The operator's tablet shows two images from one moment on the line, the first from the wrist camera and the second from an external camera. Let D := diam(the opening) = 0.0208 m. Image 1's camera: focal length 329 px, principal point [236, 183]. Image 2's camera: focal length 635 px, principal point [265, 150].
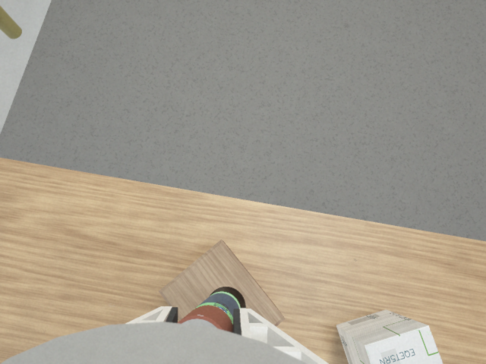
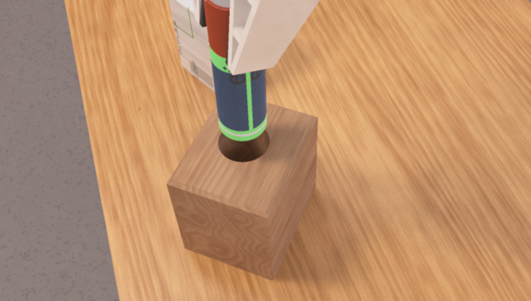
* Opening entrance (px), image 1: [225, 307]
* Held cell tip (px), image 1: [221, 311]
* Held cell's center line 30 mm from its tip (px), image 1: [213, 324]
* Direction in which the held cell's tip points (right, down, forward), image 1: [0.07, 0.21, 0.98]
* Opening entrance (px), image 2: [243, 141]
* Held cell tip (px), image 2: [242, 122]
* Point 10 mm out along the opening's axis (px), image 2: [242, 125]
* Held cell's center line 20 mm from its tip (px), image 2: [240, 87]
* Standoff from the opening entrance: 13 mm
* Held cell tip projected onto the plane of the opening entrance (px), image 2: [245, 144]
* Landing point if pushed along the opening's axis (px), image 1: [223, 307]
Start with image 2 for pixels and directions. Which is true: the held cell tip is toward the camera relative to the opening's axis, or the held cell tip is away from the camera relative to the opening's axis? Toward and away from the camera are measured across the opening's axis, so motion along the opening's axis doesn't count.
Toward
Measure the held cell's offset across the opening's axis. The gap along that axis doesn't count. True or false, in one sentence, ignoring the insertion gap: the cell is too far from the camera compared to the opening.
False, it is not too far from the camera.
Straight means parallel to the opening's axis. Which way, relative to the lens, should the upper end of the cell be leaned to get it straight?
Away from the lens
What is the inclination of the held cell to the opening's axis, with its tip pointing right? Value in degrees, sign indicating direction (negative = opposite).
-1
